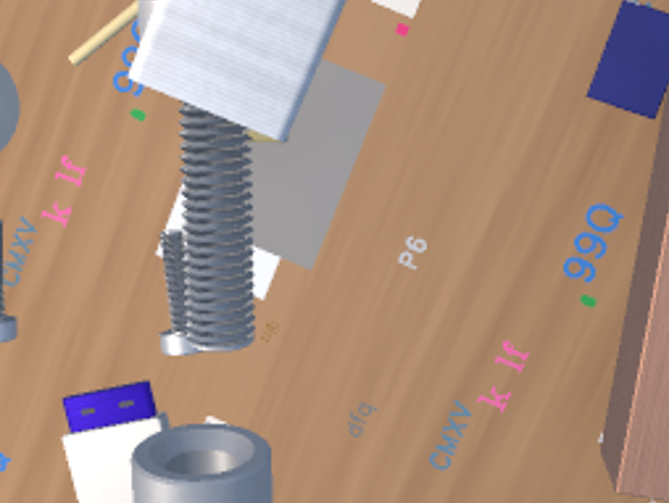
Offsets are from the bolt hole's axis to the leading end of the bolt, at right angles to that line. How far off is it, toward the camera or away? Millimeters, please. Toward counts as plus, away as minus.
-3.6 mm
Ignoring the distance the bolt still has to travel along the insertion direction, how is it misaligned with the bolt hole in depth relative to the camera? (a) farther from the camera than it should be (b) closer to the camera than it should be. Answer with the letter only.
a
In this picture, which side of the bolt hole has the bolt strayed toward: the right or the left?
It has strayed toward the right.
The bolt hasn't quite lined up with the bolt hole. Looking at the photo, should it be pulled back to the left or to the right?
It should be pulled back to the left.
